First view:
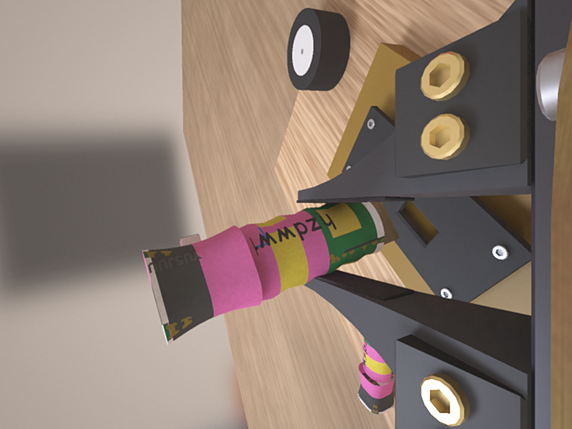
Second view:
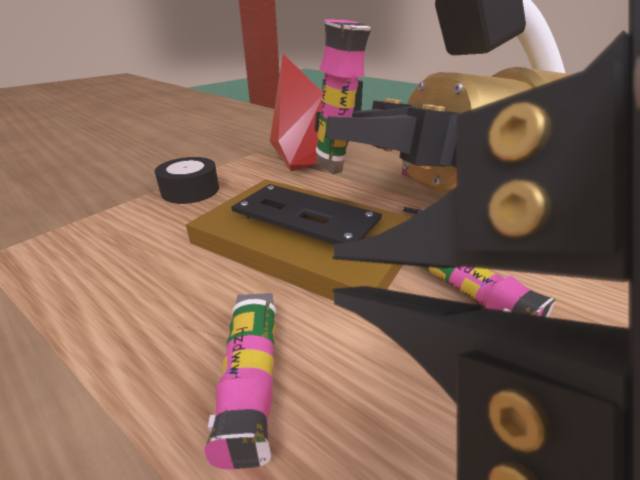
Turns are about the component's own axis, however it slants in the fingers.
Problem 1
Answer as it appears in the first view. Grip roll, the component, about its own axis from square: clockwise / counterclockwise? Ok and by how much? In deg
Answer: counterclockwise, 21°
